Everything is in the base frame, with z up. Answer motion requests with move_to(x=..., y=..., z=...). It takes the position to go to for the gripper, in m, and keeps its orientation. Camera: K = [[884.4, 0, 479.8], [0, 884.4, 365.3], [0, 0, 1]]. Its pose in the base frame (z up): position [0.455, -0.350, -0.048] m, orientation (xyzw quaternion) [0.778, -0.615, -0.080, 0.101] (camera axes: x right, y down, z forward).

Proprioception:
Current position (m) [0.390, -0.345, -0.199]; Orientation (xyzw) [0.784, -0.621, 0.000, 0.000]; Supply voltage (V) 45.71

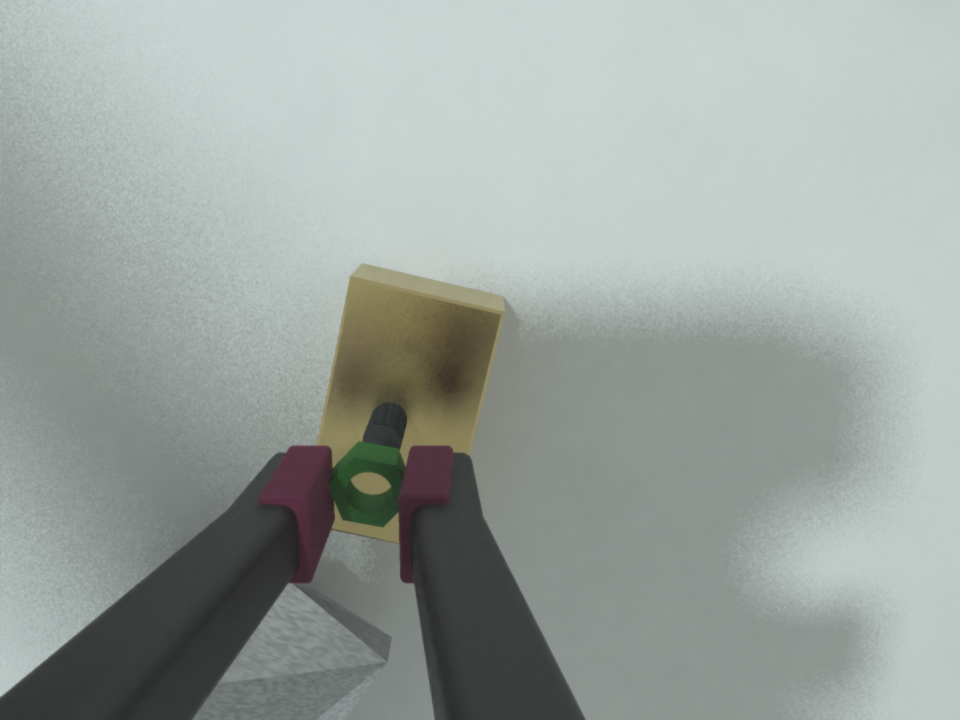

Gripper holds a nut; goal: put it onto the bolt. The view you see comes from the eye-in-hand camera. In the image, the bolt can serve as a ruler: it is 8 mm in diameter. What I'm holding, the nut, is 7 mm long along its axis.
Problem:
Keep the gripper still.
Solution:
move_to(x=0.390, y=-0.345, z=-0.199)
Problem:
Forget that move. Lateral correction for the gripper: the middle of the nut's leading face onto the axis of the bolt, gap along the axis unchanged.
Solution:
move_to(x=0.391, y=-0.345, z=-0.199)
